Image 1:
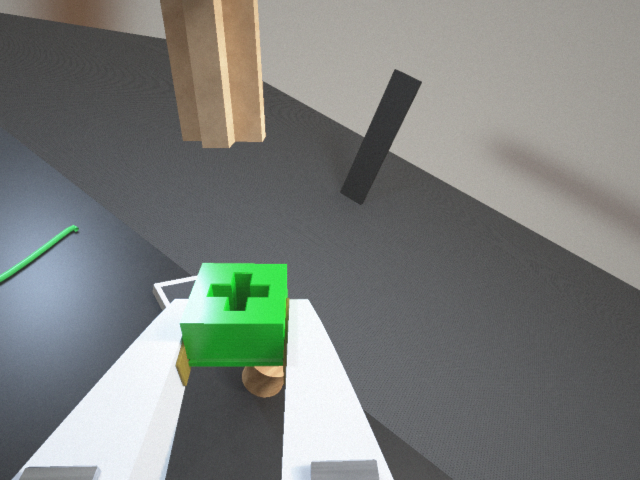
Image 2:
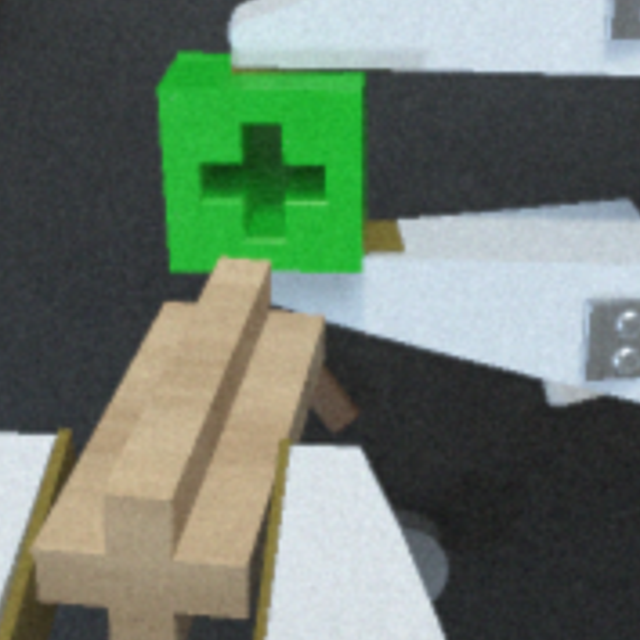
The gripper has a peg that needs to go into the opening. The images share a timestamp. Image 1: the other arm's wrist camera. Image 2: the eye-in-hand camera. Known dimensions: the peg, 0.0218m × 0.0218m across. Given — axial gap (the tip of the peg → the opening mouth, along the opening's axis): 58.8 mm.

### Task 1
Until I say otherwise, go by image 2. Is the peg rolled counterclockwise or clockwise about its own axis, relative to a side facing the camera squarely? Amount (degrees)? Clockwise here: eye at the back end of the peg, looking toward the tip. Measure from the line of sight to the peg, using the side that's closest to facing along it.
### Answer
Counterclockwise, 19°

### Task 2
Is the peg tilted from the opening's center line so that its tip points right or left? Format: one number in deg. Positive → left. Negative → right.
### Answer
-4

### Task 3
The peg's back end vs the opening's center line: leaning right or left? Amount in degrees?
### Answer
Left, 4°

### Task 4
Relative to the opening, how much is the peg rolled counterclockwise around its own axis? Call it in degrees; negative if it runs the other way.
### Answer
-3

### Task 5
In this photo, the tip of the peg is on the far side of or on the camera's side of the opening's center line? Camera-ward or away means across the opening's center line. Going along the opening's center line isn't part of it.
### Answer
Camera's side

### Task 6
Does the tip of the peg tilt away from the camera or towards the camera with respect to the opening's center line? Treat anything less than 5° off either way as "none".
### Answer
none

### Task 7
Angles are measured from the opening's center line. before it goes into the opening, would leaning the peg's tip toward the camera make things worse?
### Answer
yes
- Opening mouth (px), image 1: [239, 290]
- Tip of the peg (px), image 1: [225, 138]
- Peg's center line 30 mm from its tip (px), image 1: [211, 13]
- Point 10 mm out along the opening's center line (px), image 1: [237, 269]
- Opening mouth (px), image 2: [263, 183]
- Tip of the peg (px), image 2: [245, 329]
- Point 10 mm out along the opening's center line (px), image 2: [257, 204]
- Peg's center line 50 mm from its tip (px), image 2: [149, 561]
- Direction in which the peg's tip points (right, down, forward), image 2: [0.04, -0.44, 0.90]
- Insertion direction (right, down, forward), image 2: [-0.04, -0.41, 0.91]
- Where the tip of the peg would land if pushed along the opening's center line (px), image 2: [286, 178]
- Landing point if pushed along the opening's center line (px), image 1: [240, 297]
